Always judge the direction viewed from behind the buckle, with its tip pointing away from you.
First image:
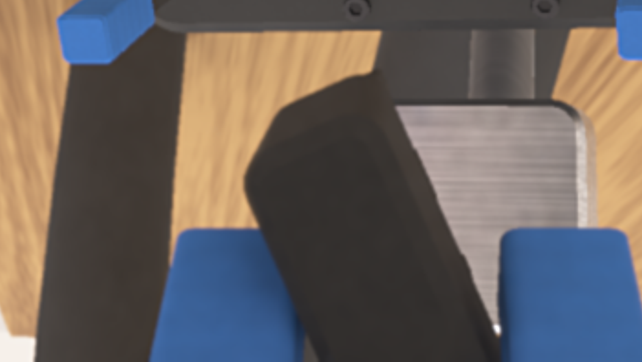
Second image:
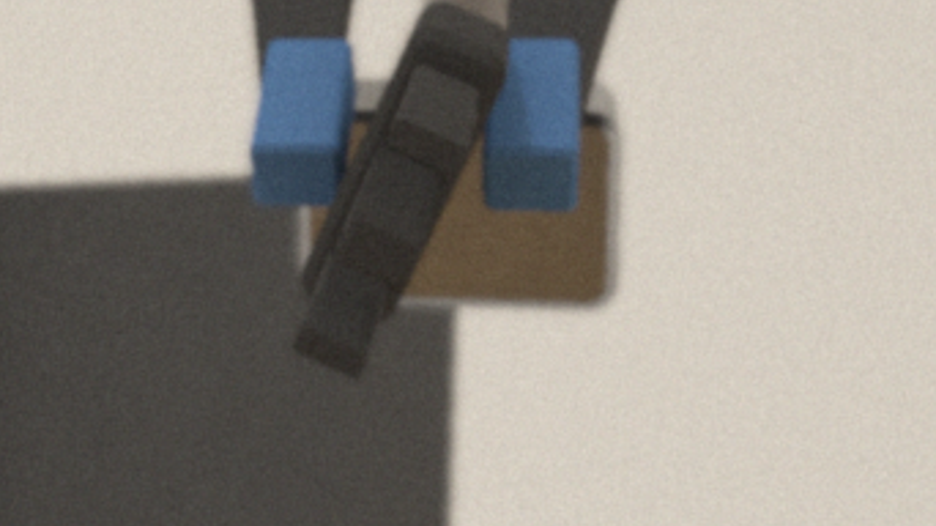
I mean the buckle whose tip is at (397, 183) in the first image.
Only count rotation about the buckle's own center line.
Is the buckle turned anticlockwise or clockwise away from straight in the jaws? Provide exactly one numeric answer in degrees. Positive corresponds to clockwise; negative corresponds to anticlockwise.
-24
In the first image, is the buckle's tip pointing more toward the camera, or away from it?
Away
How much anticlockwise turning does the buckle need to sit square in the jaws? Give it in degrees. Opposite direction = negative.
-24
